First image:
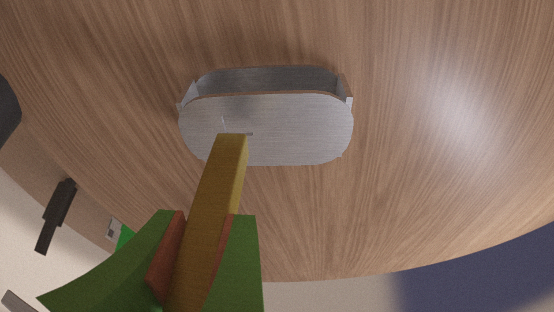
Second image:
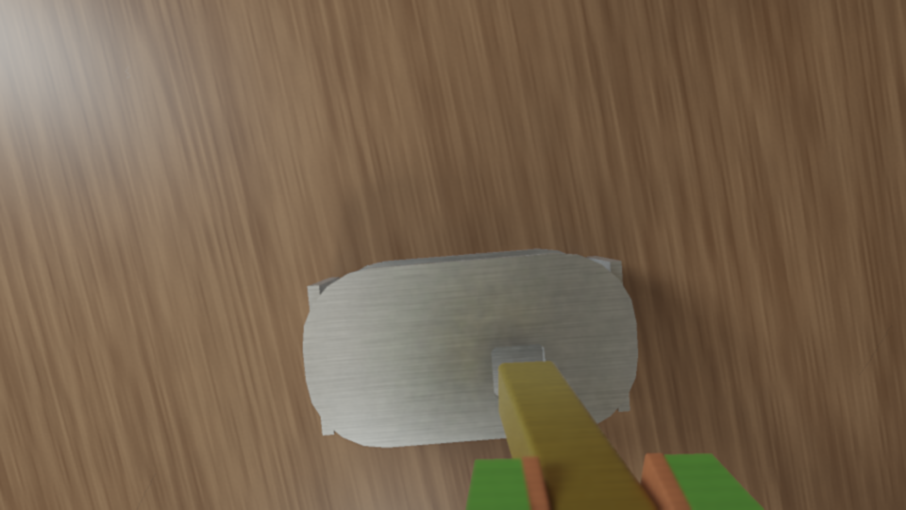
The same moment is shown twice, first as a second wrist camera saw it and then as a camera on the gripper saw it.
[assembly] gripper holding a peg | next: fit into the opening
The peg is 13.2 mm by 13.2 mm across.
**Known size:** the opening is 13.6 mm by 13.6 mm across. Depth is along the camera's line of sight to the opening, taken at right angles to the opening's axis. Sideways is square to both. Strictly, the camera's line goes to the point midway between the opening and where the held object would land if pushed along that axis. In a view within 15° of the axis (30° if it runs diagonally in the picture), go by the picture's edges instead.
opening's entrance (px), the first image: (237, 126)
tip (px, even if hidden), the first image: (233, 143)
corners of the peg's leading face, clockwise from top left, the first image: (218, 133), (245, 134), (247, 153), (222, 152)
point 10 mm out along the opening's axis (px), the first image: (234, 141)
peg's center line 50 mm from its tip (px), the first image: (205, 252)
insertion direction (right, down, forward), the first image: [0.03, -0.75, 0.66]
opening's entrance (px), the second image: (519, 371)
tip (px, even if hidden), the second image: (526, 387)
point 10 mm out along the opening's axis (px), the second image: (525, 384)
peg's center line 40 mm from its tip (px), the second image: (578, 497)
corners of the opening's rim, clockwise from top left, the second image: (490, 348), (543, 343), (547, 395), (494, 399)
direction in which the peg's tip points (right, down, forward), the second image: [-0.04, -0.13, 0.99]
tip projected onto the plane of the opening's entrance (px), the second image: (519, 372)
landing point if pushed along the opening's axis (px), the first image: (237, 125)
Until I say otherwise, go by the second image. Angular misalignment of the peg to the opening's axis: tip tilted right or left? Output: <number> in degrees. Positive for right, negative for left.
0
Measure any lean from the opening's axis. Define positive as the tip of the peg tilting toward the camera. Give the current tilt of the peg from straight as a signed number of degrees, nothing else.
4
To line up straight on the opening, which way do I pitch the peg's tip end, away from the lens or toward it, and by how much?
Away from the lens, 4°
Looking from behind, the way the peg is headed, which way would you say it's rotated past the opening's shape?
Clockwise.
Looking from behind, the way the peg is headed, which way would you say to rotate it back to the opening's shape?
Counterclockwise.
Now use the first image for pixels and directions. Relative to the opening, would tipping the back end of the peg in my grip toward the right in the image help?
Yes
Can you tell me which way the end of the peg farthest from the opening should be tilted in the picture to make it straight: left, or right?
Right
